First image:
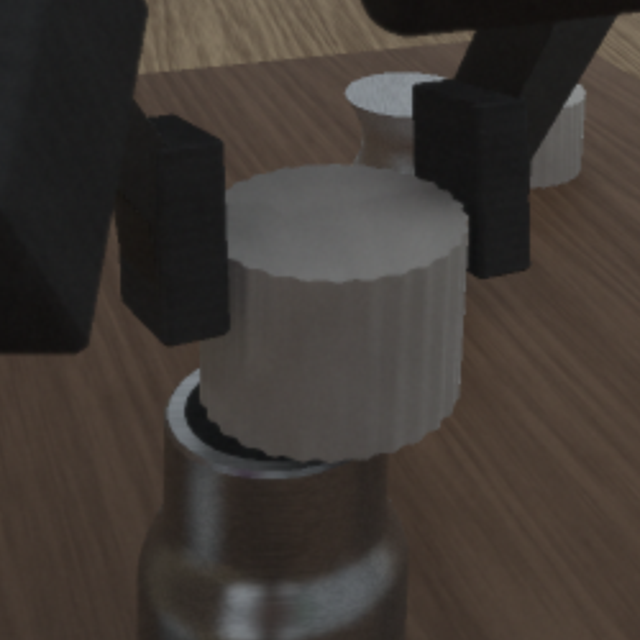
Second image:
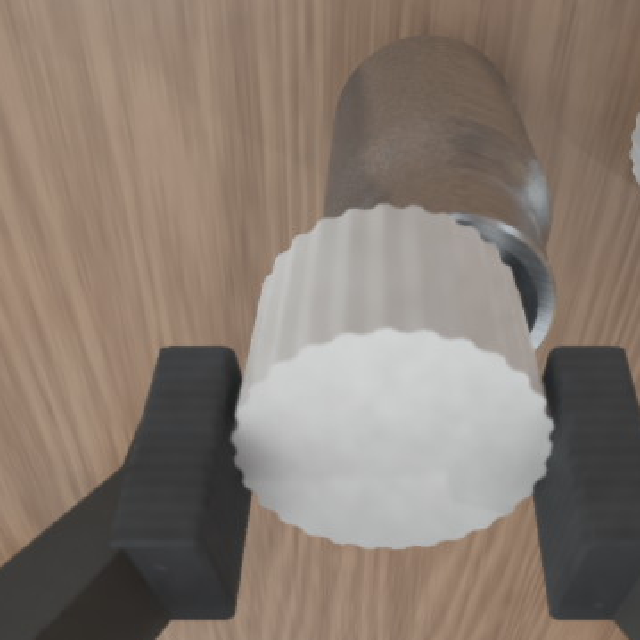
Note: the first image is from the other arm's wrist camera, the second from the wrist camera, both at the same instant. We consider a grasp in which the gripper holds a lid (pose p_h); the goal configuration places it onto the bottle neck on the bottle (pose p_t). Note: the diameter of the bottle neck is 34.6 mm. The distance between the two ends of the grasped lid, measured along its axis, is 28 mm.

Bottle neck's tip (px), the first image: (278, 404)
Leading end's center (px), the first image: (331, 382)
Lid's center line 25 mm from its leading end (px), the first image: (335, 236)
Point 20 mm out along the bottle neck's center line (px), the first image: (281, 285)
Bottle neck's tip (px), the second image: (447, 315)
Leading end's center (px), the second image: (390, 322)
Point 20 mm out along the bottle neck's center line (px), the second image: (458, 402)
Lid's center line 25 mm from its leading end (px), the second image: (392, 437)
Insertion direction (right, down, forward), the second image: [-0.02, -0.67, 0.74]
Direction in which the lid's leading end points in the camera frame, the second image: [-0.02, -0.67, 0.74]
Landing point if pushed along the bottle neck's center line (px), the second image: (390, 319)
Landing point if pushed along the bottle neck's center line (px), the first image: (330, 387)
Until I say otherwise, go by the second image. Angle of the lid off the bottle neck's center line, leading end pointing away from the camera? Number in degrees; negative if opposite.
0.0
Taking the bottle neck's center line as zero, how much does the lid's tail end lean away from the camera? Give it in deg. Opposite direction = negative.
0.0
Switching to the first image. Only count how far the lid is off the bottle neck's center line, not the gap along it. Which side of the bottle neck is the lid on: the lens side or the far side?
the far side
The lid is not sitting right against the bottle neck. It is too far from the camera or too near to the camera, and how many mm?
Too far from the camera, by 4.3 mm.
